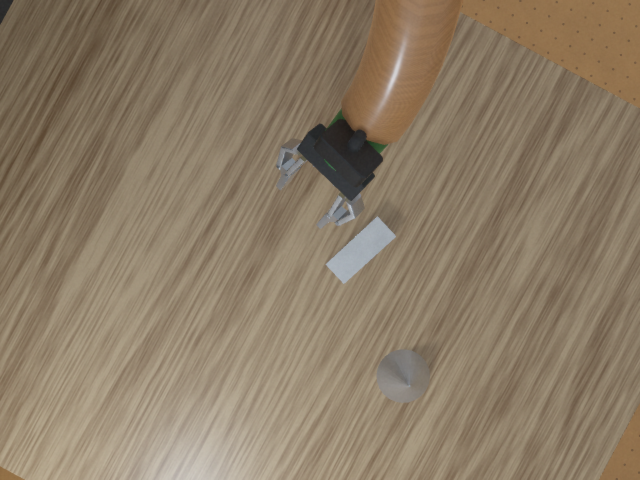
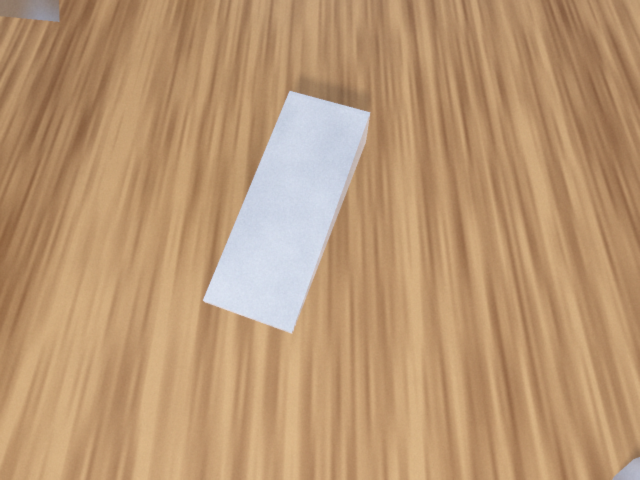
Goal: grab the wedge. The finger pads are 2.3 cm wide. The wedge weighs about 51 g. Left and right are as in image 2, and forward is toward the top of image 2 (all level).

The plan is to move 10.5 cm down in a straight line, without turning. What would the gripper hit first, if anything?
The table
